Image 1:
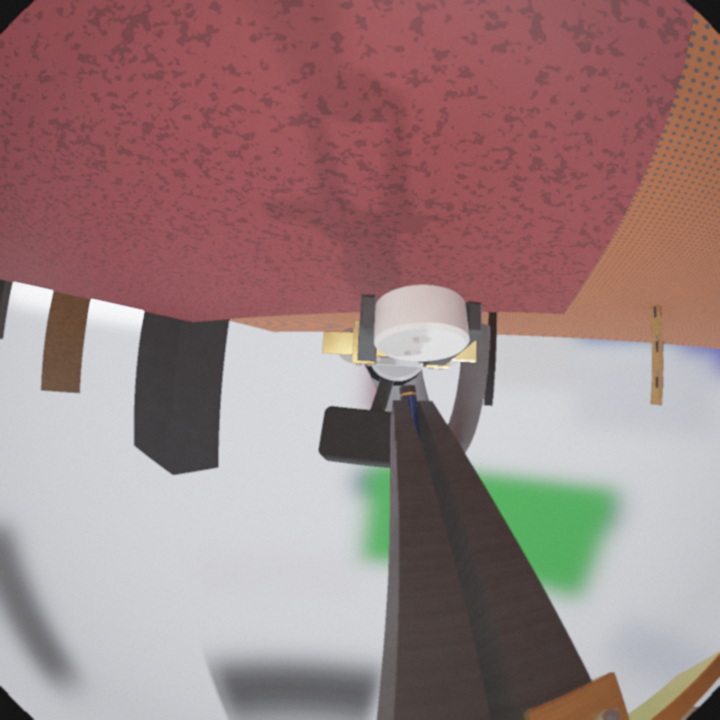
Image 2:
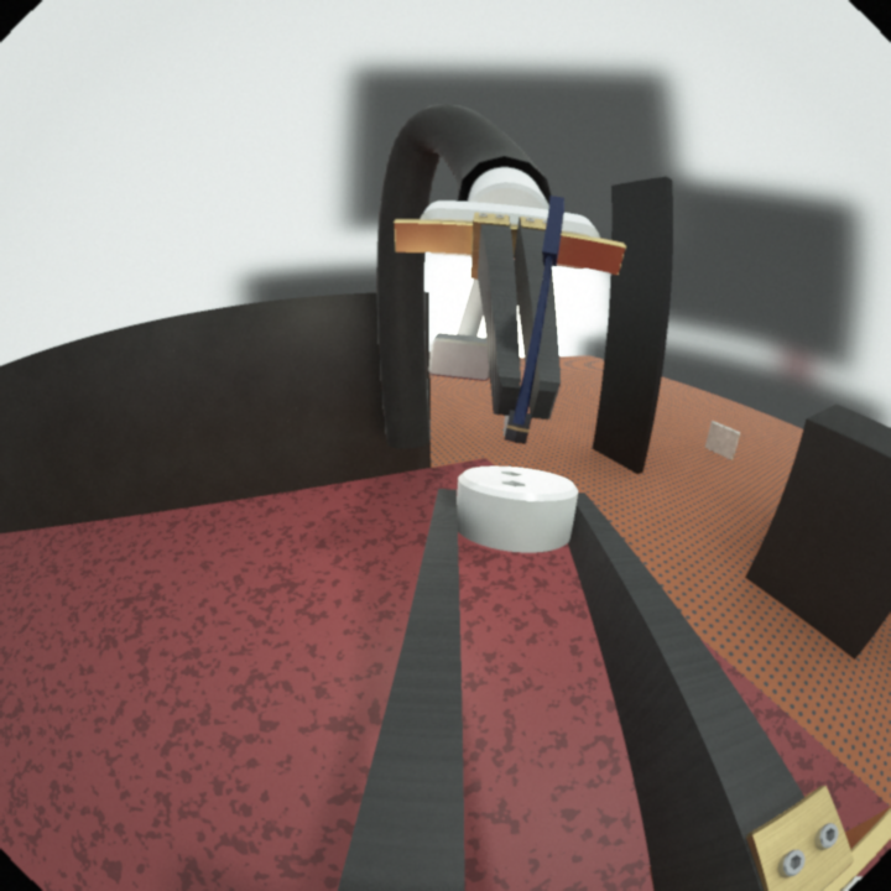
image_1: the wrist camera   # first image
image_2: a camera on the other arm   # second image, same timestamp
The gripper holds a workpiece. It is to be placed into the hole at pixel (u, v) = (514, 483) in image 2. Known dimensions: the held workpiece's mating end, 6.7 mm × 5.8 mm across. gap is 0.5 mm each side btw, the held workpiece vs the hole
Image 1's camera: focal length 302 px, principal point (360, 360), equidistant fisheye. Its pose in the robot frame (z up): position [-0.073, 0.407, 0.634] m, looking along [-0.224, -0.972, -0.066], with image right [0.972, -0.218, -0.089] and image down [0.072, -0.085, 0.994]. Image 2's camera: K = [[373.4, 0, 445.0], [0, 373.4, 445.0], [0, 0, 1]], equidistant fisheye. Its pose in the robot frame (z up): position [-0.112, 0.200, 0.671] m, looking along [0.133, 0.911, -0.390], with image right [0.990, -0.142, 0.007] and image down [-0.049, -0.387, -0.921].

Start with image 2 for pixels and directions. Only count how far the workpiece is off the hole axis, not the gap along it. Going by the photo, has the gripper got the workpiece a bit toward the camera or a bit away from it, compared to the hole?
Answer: A bit toward the camera, 5.1 mm.

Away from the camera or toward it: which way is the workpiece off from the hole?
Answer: toward

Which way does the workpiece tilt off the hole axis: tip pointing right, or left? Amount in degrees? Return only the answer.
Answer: 7° left
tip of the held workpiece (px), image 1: (407, 386)
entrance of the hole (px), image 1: (412, 353)
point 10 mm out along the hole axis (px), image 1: (413, 377)
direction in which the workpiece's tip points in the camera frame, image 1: [-0.08, -0.94, 0.32]
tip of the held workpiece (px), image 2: (515, 441)
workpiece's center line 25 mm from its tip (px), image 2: (534, 348)
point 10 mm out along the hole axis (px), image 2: (518, 448)
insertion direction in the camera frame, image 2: [-0.08, 0.99, 0.14]
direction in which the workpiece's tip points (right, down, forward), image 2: [-0.19, 0.97, 0.15]
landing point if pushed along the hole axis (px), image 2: (510, 487)
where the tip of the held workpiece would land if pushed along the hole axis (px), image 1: (406, 357)

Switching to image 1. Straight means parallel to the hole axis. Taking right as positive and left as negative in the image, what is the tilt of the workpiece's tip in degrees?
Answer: -7°

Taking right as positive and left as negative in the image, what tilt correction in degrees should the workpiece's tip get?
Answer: 7°
